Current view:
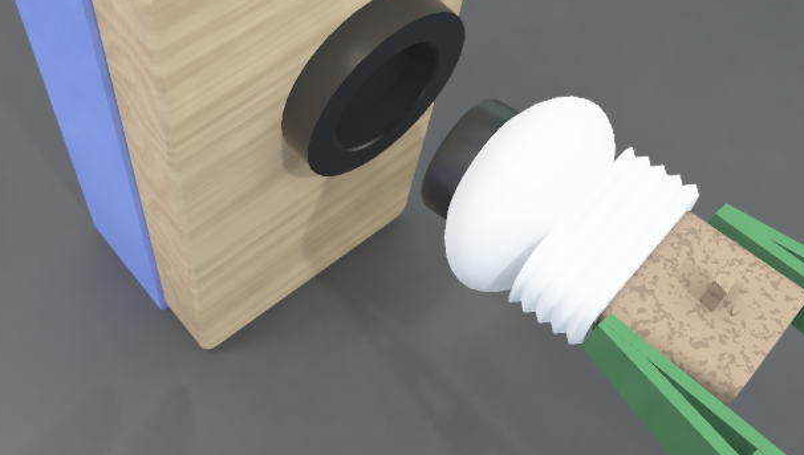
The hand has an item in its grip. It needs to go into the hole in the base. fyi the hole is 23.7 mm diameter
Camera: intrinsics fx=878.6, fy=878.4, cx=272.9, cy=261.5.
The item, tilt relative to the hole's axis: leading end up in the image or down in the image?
down
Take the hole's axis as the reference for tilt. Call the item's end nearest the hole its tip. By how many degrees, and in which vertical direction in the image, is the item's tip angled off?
10° down
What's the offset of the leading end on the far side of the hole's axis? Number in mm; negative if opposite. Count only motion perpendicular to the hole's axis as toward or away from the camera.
0
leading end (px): [458, 151]
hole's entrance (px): [387, 99]
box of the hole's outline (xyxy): [336, 44, 437, 150]
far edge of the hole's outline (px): [405, 115]
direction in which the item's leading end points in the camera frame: [-0.73, -0.57, 0.39]
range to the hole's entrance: 15.9 cm
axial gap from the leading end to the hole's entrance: 16 mm
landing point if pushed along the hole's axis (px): [395, 92]
